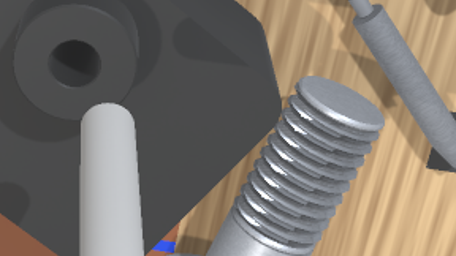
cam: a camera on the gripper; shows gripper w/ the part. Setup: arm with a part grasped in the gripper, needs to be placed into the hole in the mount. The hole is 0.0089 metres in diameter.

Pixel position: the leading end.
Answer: [107, 126]

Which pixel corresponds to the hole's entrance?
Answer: [74, 64]

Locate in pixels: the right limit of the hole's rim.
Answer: [99, 67]

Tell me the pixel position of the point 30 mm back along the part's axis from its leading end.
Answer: [111, 234]

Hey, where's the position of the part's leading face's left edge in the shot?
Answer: [80, 125]

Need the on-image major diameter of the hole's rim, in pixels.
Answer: 50 px

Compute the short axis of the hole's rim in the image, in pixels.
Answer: 46 px

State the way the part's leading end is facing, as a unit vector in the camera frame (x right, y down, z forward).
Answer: [-0.02, -0.47, 0.88]

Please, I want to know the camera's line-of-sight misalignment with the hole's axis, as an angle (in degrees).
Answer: 23°

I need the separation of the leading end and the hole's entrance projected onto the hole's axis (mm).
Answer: 26.7 mm

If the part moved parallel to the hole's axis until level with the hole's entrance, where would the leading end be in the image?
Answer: [111, 62]

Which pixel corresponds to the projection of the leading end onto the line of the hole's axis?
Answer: [66, 129]

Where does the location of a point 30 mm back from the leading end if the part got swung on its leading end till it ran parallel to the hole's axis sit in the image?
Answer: [101, 221]

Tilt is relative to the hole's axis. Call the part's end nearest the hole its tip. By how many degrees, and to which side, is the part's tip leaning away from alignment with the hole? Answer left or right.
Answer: 3 degrees, left

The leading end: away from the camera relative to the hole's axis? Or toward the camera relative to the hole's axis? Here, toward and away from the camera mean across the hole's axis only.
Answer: toward

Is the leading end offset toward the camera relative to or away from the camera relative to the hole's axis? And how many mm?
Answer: toward, 1.1 mm

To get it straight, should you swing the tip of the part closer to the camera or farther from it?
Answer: farther
